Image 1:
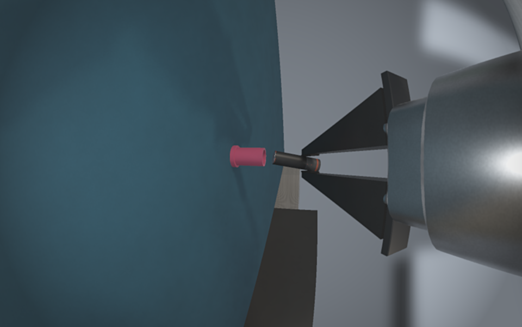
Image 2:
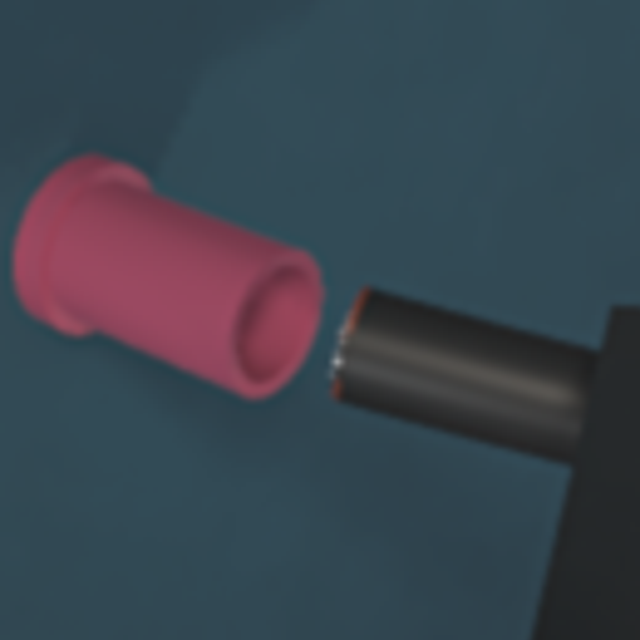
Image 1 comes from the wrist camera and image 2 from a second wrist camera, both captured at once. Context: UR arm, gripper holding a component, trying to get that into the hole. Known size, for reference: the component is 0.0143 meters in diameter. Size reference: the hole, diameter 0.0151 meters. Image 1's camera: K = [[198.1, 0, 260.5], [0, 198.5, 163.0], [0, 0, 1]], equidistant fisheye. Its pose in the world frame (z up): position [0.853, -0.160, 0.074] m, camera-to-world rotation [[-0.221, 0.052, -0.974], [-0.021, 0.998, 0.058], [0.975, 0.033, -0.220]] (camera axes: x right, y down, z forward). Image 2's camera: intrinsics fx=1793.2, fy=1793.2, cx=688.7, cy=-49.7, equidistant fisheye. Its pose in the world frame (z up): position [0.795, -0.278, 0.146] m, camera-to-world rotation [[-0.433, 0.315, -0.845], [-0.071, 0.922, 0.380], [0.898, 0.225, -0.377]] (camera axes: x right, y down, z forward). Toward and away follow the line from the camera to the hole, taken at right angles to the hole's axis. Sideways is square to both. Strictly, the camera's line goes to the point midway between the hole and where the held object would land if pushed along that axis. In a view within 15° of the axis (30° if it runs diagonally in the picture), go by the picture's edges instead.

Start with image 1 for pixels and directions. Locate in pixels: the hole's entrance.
(264, 157)
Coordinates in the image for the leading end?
(273, 157)
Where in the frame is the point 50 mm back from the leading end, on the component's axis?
(318, 165)
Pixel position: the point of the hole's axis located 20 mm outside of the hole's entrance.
(283, 157)
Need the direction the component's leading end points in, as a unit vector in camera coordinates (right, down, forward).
[-0.98, -0.17, -0.12]
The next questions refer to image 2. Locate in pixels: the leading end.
(348, 342)
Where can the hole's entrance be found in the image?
(276, 324)
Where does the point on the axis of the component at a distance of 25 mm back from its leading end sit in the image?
(552, 399)
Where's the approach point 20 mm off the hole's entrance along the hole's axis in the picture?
(414, 380)
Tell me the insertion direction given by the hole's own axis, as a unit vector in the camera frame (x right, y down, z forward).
[-0.90, -0.23, 0.38]
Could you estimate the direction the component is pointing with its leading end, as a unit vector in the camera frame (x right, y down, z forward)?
[-0.97, -0.25, 0.02]
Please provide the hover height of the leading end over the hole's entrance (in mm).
9.3 mm
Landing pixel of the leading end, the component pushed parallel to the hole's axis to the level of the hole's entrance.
(285, 317)
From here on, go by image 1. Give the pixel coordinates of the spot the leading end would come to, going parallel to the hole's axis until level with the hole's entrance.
(264, 157)
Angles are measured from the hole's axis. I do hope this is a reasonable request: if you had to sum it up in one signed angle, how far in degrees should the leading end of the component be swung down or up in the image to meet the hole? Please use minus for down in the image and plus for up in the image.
-9°
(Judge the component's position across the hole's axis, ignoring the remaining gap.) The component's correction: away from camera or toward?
Toward the camera.
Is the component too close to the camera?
No.
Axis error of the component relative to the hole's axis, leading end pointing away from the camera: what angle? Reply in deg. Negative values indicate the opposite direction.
-19
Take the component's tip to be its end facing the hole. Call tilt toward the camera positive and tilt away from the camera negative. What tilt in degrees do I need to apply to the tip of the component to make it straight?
-19°
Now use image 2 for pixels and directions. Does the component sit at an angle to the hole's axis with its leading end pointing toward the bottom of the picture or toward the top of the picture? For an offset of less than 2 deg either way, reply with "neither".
down
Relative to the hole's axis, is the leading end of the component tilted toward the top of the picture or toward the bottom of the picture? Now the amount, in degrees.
down, 6 deg
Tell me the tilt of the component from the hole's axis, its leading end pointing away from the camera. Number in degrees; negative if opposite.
-20
